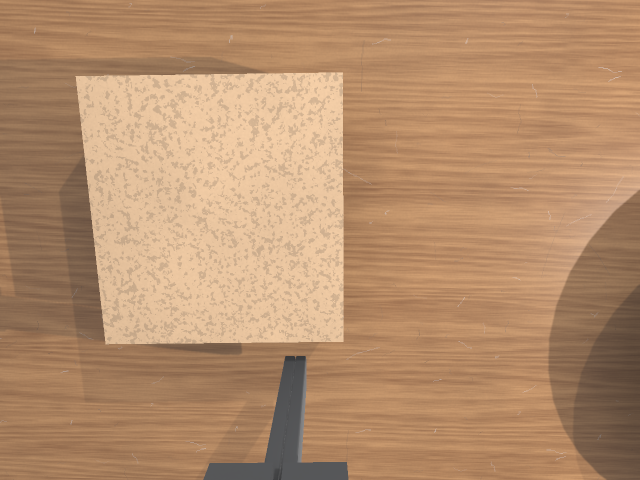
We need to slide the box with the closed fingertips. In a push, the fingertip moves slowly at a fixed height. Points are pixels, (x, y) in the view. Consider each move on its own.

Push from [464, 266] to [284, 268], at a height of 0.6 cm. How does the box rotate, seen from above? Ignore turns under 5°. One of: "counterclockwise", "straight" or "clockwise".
clockwise

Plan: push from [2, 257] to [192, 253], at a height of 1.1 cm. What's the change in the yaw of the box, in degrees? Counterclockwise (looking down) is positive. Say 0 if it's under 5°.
10

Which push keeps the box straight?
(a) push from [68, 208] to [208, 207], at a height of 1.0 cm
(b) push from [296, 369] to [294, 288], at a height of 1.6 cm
(a)
